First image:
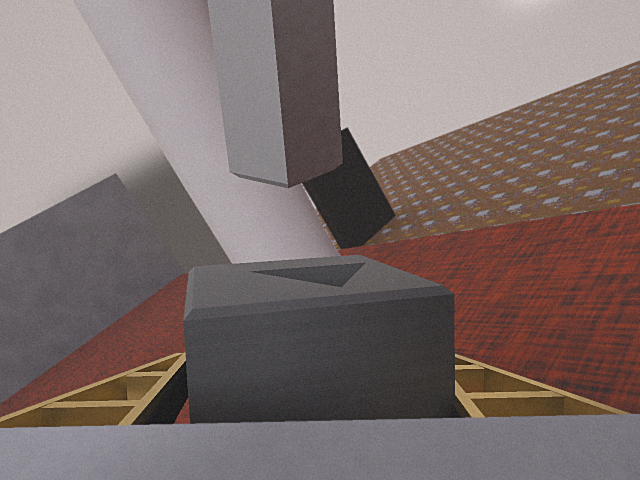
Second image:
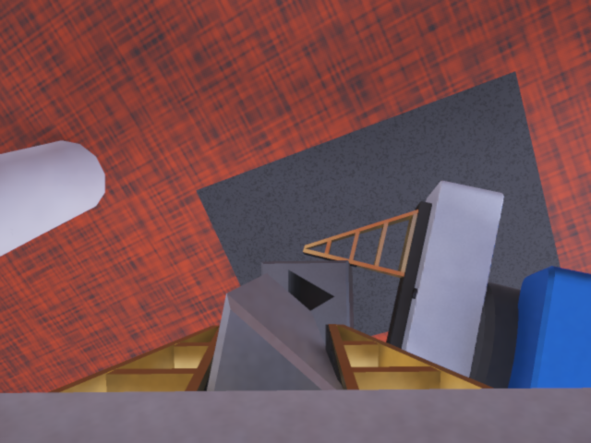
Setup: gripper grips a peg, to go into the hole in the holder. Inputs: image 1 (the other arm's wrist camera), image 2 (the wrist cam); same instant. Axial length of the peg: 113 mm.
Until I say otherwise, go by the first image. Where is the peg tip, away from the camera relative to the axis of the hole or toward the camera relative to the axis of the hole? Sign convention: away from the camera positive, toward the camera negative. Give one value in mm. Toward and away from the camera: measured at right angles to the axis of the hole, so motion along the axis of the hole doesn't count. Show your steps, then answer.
Leading end at (287, 177), hole at (318, 272)
Gap along the axis ≈ 18.1 mm
Pushed straight in, it lands at (291, 267)
Its miss has a component of 6.1 px away from the camera
Scale that way ≈ 0.87 px/mm
Offset = 6.1 / 0.87 = 7.0 mm
Answer: 7.0
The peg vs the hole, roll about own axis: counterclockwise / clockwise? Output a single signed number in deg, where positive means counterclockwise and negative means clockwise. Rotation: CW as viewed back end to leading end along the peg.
-11
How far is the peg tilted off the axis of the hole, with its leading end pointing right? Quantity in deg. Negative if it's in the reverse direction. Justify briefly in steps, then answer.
Leading end at (287, 177)
20 mm back along its center line: (277, 71)
If it were straight, that would be at (283, 74)
The difference has a component of 5.0 px left
At about 5.24 px/mm, that's 5.0 / 5.24 = 1.0 mm
Its back end leans asin(1.0 / 20) = 3° that way, so its leading end points right
Answer: 3
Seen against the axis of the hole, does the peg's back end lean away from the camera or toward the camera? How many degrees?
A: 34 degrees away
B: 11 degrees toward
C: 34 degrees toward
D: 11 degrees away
B
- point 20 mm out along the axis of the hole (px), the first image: (314, 165)
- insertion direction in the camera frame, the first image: [0.03, 0.99, 0.10]
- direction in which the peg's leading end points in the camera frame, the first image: [0.07, 0.95, 0.29]
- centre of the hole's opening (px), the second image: (303, 296)
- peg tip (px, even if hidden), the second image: (278, 305)
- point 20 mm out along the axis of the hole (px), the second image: (296, 296)
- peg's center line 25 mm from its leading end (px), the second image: (275, 312)
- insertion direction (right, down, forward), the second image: [0.17, 0.18, 0.97]
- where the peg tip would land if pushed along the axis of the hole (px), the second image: (286, 304)
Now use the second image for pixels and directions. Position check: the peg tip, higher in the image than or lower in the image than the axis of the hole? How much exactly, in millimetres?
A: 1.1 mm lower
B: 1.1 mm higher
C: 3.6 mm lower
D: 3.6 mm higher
C
